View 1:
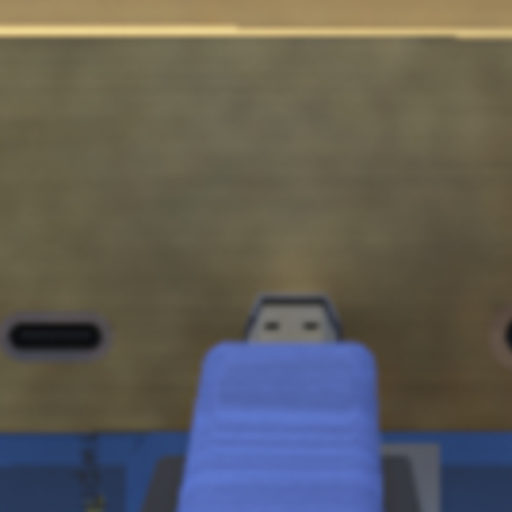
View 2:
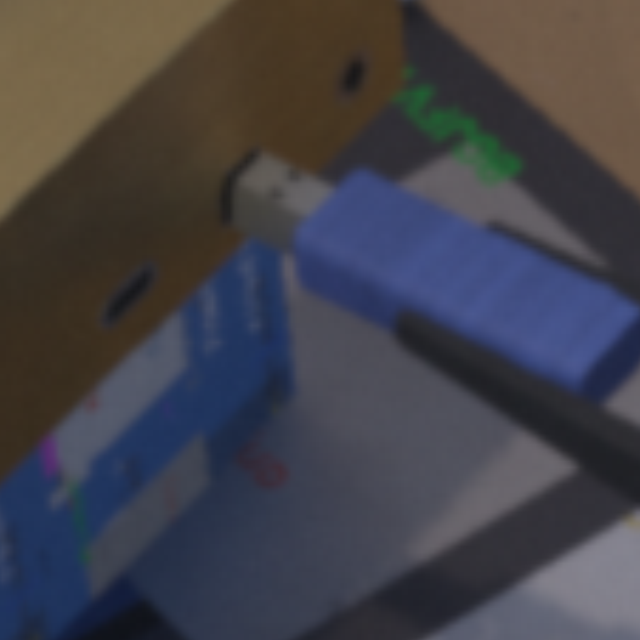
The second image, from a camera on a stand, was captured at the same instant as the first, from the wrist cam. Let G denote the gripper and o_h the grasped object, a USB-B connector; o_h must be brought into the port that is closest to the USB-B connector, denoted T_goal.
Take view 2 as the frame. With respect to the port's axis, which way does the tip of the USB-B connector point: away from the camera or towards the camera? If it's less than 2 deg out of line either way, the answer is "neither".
neither
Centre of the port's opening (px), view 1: (293, 335)
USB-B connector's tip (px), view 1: (292, 340)
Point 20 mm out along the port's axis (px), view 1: (287, 427)
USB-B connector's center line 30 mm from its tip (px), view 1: (284, 488)
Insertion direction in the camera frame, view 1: [-0.02, -0.23, 0.97]
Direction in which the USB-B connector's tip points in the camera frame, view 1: [-0.02, -0.24, 0.97]
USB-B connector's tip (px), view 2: (250, 187)
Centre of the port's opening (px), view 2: (242, 184)
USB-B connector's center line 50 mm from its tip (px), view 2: (587, 354)
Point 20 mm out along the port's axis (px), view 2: (373, 249)
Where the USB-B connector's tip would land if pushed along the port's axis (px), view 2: (242, 184)
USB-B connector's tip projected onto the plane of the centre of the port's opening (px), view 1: (293, 335)
